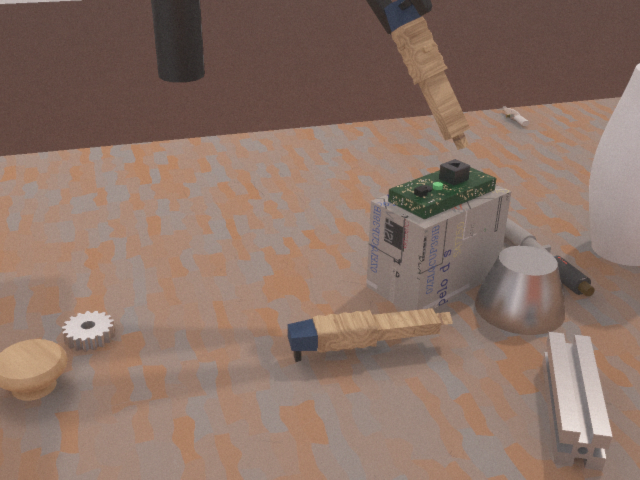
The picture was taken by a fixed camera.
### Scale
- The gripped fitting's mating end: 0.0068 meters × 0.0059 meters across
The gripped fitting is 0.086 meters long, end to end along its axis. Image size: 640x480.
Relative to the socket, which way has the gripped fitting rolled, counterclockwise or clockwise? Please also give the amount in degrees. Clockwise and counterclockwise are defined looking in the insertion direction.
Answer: Can't tell exactly from this view: somewhere between 26.0° clockwise and 11.0° counterclockwise. A closer look or another angle would help.
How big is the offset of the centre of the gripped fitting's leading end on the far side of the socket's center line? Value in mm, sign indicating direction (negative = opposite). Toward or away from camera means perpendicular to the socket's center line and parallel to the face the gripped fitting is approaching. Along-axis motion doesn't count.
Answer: -6.4
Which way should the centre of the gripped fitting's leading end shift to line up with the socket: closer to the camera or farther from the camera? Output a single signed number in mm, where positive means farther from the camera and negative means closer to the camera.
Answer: 6.4
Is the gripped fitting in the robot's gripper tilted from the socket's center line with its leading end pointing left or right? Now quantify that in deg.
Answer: 30.9° right
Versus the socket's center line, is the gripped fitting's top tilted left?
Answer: Yes
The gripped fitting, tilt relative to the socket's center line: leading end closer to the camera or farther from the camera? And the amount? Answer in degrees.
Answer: 16.0° closer
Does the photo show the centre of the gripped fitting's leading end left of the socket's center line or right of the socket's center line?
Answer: Right
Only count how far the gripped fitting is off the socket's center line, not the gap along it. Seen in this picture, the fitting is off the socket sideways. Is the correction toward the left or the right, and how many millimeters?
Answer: Toward the left, 3.5 mm
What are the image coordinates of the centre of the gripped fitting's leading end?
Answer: [463, 147]
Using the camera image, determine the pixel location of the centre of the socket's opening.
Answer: [455, 164]
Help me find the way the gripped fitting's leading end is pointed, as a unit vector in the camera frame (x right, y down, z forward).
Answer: [0.44, 0.89, 0.12]
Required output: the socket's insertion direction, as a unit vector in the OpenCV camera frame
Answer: [-0.01, 0.87, 0.49]
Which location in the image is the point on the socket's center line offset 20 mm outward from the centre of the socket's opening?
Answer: [459, 131]
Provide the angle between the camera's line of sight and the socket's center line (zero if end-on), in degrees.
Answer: 66.7
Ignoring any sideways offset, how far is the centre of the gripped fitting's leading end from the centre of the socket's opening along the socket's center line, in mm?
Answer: 13.2 mm
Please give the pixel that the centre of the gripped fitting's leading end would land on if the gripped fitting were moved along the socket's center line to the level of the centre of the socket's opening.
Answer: [461, 169]
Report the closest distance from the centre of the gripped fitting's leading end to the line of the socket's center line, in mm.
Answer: 7.3
